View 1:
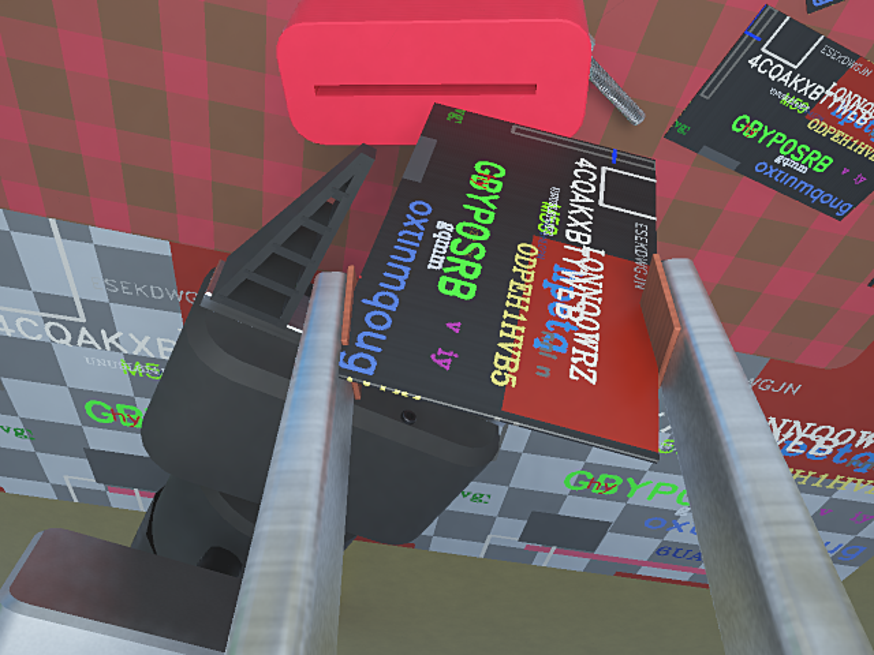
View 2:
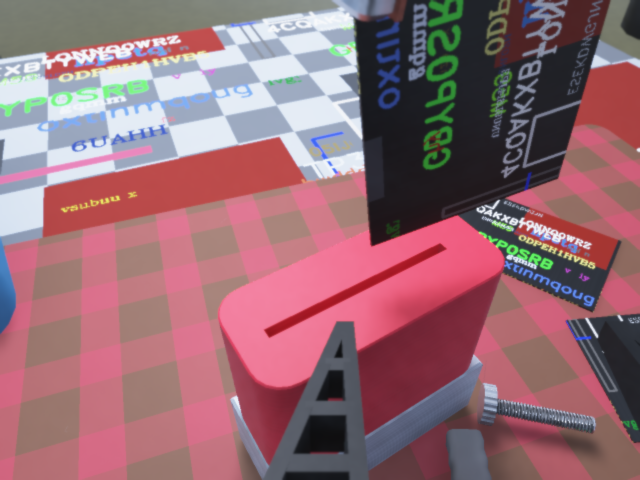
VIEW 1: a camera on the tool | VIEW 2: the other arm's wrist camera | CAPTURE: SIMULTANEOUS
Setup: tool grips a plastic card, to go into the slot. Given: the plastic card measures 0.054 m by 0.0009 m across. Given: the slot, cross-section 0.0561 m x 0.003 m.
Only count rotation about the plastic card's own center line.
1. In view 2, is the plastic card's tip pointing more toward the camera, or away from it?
Away

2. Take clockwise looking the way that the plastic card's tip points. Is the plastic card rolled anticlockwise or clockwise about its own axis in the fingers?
Clockwise
